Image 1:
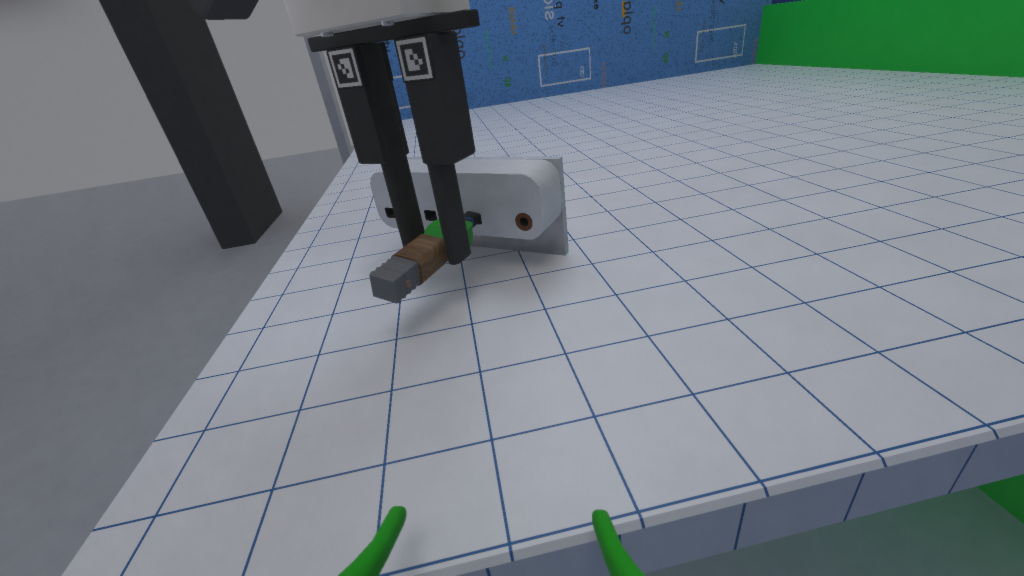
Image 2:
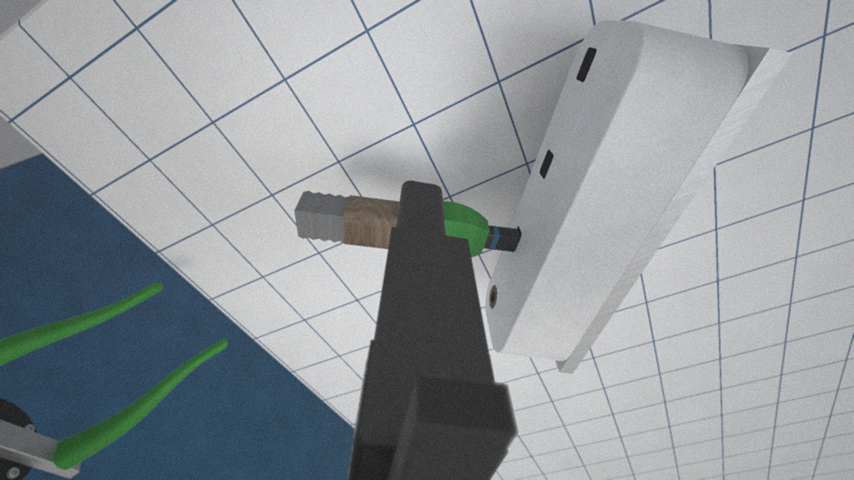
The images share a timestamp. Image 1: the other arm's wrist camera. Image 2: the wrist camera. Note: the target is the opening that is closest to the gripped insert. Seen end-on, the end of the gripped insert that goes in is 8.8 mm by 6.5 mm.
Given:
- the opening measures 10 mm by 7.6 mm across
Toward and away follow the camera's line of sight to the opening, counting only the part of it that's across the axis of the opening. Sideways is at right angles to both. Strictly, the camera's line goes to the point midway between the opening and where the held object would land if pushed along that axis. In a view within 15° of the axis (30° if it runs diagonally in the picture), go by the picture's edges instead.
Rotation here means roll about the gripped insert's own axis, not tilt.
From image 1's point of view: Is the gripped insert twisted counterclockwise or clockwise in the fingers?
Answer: Clockwise
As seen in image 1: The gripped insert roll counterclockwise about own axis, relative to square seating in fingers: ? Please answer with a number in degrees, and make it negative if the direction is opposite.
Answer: -10
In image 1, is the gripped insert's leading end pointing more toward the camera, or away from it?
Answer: Away
